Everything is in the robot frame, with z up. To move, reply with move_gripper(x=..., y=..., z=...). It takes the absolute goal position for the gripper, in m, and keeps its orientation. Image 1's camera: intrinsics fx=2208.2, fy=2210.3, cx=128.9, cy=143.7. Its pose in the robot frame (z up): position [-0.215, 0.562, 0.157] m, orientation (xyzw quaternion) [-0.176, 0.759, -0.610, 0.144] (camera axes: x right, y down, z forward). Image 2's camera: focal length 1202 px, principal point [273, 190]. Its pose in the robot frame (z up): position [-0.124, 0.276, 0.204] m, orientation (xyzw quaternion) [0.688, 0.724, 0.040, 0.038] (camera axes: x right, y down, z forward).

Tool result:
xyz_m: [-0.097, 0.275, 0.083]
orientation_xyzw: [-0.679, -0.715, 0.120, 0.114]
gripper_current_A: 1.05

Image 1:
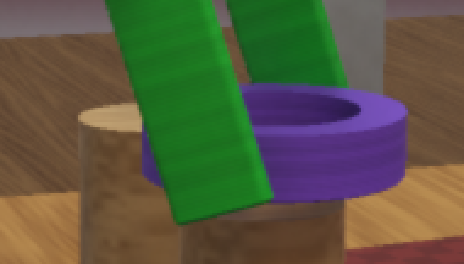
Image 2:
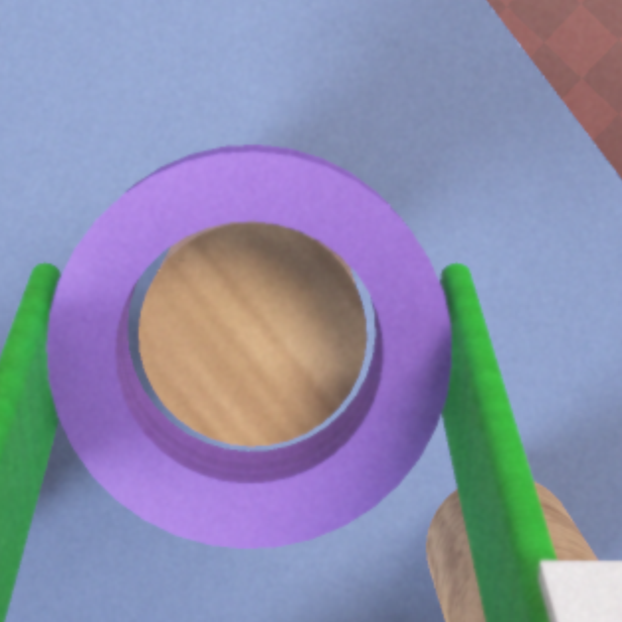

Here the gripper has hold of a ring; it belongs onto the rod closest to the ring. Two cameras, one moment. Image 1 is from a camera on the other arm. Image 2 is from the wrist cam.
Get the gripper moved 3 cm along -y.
move_gripper(x=-0.097, y=0.245, z=0.083)
